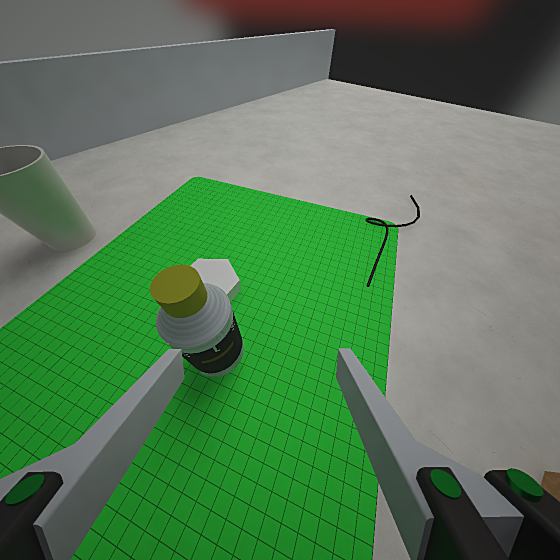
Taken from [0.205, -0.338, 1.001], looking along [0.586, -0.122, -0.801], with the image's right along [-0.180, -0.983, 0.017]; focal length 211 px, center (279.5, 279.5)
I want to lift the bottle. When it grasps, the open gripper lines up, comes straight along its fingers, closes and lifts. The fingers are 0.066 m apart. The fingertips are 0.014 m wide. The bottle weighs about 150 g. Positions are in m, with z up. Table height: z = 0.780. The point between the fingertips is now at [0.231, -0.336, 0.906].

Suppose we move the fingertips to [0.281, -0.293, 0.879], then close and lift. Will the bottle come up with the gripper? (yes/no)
yes
